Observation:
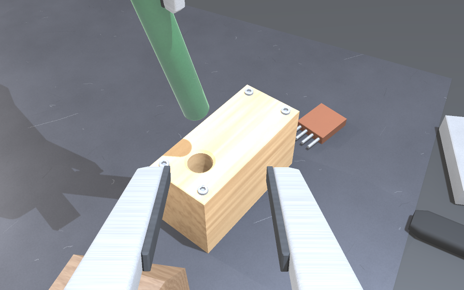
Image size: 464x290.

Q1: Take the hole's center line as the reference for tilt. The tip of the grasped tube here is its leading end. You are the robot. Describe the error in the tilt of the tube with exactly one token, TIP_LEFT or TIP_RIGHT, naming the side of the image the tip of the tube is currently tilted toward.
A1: TIP_RIGHT
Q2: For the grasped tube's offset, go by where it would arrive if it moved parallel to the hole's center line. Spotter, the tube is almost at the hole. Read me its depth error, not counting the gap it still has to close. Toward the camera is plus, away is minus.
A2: -4.3 mm
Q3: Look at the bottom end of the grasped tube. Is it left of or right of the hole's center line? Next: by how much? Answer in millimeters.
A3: right, 0.5 mm
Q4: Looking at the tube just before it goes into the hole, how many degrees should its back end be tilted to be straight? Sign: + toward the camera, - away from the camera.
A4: -4°
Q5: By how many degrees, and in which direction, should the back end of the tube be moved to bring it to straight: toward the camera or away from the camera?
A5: 4°, away from the camera
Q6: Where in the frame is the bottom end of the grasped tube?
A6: x=196, y=111
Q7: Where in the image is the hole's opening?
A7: x=200, y=161
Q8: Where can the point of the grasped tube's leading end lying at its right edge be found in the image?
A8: x=208, y=108
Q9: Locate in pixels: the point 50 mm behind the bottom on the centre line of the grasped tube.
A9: x=159, y=23
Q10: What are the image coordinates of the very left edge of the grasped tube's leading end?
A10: x=185, y=113
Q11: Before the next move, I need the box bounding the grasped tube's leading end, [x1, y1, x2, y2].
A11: [185, 102, 208, 120]
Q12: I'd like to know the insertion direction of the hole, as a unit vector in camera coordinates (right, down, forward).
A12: [0.00, 0.67, 0.74]
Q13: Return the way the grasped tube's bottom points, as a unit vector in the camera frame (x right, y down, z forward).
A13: [0.21, 0.58, 0.78]
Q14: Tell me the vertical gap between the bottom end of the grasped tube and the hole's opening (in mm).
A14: 29.8 mm
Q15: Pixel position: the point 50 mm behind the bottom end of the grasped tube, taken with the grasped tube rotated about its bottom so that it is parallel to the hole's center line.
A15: x=188, y=12
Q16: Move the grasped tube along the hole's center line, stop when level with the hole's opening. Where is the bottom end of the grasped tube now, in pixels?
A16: x=200, y=154
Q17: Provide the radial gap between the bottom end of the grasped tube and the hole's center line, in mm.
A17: 4.3 mm
